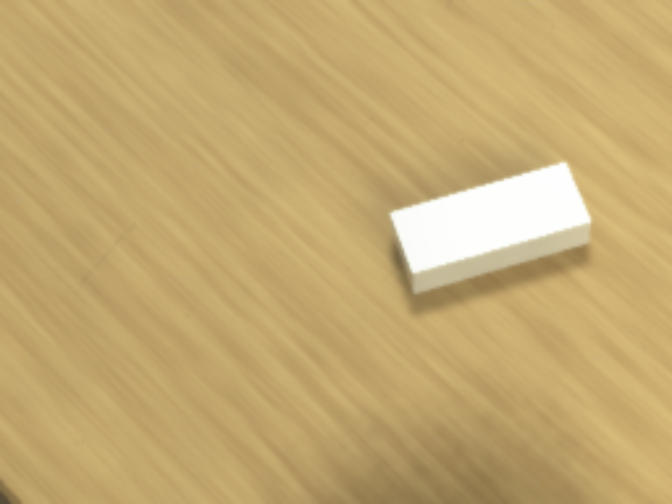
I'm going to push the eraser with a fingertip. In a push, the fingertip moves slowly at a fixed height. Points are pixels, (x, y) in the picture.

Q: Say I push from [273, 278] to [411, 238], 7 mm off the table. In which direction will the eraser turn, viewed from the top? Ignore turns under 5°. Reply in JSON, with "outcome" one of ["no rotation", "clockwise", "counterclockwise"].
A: {"outcome": "no rotation"}
